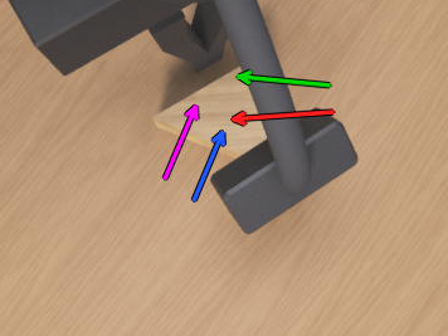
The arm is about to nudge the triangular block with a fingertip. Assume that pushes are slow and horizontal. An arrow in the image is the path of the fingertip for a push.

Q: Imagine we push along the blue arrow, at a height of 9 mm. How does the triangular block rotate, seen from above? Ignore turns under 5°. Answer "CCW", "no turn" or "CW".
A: no turn

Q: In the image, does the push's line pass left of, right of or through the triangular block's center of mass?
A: Through it

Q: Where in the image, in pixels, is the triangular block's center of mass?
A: [228, 117]

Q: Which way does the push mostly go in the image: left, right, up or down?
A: up

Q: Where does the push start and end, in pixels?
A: From [194, 199] to [222, 133]
